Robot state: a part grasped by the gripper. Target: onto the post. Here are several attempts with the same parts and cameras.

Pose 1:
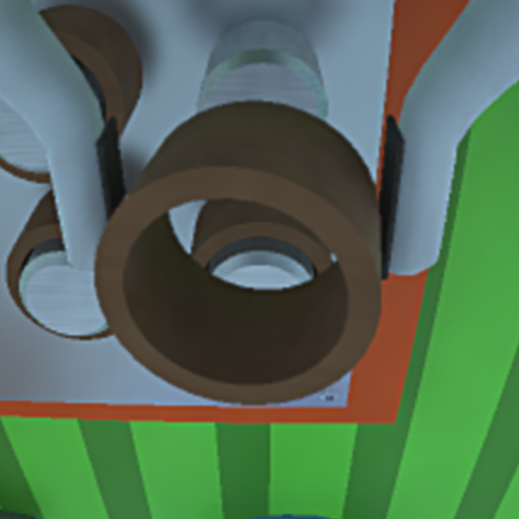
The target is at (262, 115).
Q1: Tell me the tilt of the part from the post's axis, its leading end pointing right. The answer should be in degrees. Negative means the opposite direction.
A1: 7
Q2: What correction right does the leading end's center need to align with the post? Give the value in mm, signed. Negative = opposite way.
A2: 0.2
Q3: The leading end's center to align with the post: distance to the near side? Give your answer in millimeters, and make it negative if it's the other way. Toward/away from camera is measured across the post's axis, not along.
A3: 2.2
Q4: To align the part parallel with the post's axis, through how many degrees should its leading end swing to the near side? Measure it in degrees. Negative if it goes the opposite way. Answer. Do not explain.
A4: 1
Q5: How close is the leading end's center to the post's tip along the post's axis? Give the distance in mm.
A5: 30.1 mm

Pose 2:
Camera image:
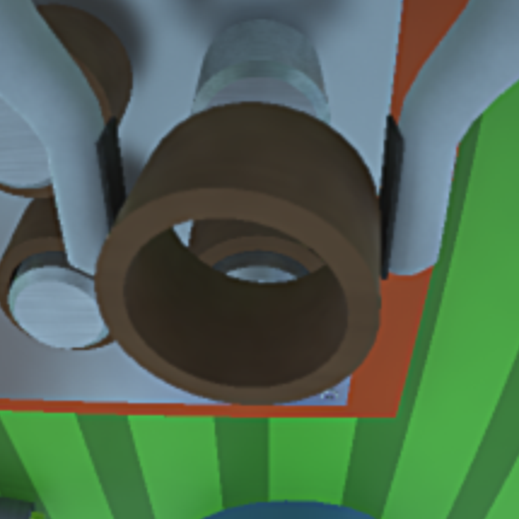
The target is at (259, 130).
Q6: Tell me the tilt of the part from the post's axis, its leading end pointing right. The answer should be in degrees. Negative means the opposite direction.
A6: 7
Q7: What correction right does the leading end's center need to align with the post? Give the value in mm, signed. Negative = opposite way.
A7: 0.0
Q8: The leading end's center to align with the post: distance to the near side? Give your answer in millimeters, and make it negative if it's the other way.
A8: 0.8
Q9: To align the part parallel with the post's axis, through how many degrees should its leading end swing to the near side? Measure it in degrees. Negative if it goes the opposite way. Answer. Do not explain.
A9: 0
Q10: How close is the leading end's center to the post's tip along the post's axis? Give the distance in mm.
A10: 21.8 mm

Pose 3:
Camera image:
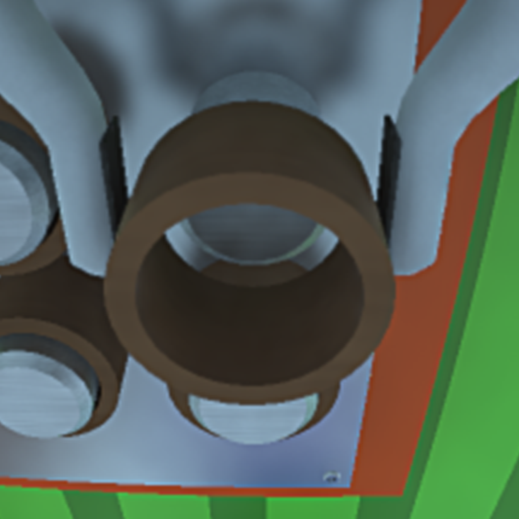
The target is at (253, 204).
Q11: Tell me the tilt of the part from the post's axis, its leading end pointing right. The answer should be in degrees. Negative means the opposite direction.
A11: 0
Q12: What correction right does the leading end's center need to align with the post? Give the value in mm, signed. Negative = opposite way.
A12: 0.0
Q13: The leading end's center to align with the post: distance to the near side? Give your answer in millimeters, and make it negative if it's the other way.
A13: 0.0
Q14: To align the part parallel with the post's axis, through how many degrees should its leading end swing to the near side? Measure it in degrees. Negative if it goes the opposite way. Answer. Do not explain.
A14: 0
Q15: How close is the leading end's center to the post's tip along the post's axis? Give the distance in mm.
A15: 2.1 mm

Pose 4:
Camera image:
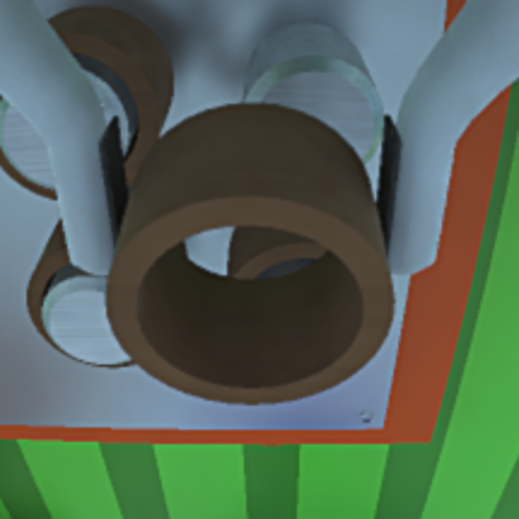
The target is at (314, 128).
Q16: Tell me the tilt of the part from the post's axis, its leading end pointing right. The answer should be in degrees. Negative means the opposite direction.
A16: 0
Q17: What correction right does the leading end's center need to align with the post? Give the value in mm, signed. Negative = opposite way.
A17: 9.4
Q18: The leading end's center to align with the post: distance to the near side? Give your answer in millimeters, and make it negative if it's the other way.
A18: 2.9
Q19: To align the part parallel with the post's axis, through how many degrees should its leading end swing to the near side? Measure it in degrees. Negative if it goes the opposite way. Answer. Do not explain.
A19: -6
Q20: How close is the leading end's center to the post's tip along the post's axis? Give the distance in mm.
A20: 19.8 mm

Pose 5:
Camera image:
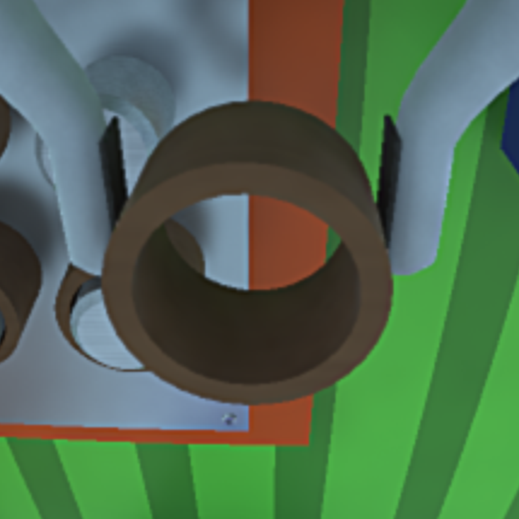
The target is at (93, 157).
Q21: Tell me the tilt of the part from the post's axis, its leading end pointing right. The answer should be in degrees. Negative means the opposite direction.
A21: 2
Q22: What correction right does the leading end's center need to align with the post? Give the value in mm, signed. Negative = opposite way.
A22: -25.8
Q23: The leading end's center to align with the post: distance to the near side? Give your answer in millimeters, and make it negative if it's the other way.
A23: -12.1
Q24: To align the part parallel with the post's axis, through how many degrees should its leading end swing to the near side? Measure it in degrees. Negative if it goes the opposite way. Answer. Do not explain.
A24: 2
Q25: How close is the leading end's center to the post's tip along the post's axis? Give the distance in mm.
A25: 25.3 mm

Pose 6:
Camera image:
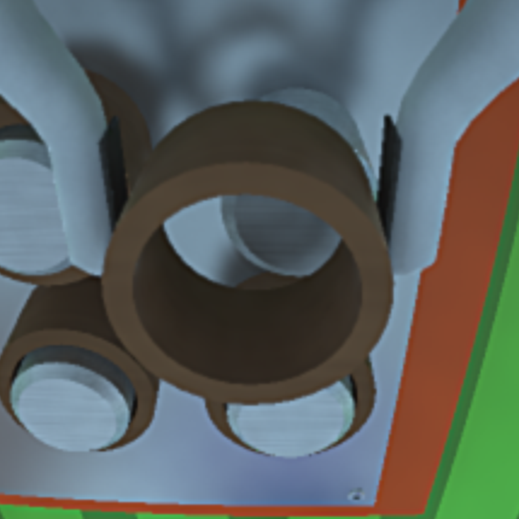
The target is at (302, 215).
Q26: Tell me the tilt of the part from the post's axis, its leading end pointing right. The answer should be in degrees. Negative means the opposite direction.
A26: 1
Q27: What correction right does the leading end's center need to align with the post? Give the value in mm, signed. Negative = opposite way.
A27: 6.6
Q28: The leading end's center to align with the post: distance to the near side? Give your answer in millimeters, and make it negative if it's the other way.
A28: -2.2
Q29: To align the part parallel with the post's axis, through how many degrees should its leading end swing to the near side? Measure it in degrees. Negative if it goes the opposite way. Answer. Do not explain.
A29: 0
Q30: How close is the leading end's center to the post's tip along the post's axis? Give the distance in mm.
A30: 3.2 mm

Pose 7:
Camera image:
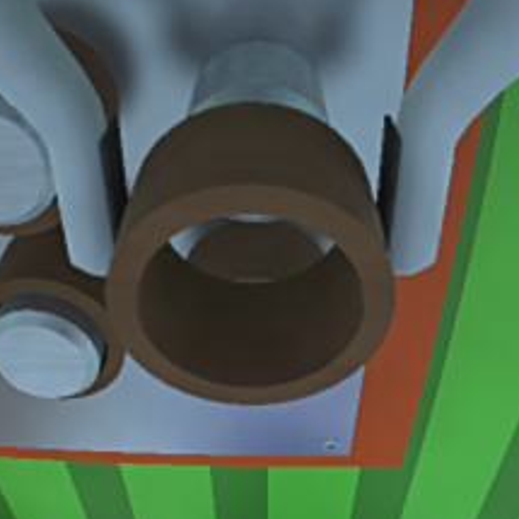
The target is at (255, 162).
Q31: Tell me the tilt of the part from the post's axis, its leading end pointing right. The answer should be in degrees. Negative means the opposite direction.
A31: -1
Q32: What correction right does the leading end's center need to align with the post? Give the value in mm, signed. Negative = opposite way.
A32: 0.2
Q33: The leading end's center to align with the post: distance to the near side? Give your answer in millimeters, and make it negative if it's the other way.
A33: 2.4
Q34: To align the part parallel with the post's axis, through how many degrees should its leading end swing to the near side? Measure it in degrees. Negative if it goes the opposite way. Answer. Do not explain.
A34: -2
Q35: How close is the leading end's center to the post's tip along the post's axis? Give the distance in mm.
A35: 9.8 mm

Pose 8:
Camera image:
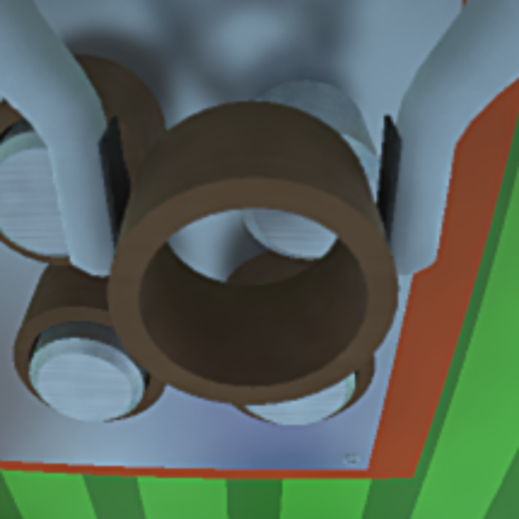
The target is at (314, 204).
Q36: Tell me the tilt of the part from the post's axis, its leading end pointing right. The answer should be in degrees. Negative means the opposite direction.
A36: -1
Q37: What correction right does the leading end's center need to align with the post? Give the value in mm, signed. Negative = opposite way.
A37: 9.0
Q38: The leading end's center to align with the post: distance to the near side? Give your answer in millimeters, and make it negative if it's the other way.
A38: -5.5
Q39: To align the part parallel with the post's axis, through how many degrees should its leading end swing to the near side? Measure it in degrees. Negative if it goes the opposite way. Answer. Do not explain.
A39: -1
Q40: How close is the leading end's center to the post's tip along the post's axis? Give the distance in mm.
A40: 9.8 mm
